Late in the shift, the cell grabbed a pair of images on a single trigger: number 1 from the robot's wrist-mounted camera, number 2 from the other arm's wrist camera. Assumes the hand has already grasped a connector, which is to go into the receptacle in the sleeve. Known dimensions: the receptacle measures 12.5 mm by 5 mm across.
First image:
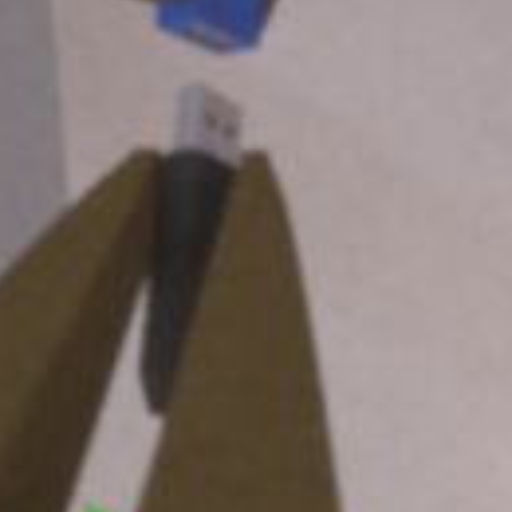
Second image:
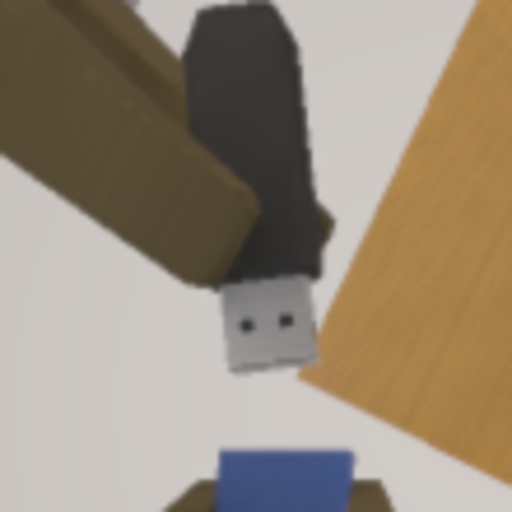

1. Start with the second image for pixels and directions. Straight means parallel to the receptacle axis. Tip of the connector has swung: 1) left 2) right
2
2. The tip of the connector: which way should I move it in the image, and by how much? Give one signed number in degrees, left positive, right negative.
6.6°
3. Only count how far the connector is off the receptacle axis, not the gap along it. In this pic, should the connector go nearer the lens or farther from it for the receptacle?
Nearer
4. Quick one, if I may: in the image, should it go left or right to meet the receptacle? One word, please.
right
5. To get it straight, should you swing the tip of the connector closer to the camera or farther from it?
farther
